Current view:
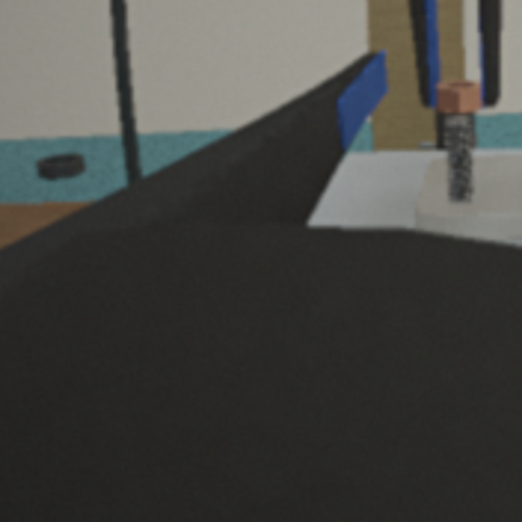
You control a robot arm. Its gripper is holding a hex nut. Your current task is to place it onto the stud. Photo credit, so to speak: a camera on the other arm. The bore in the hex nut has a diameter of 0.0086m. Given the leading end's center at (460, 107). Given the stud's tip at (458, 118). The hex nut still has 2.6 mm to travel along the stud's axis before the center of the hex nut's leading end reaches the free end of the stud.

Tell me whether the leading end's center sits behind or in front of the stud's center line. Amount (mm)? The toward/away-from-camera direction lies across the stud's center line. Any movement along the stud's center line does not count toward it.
Hard to tell from this view: probably between 6 mm in front and 12 mm behind. A closer look or another angle would help.
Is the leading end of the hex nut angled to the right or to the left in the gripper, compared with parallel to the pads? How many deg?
Can't tell exactly from this view: somewhere between 9.0° left and 21.0° right. I'd look again from closer, or from another side.
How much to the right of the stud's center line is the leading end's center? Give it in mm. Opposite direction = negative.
1
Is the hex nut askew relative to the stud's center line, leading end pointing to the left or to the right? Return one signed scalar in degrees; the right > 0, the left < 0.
0.4
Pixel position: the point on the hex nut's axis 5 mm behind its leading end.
(460, 90)
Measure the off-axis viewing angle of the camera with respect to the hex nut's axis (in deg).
76.6°
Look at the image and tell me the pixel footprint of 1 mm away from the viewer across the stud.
0.7
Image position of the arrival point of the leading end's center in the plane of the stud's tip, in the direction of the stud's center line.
(460, 116)
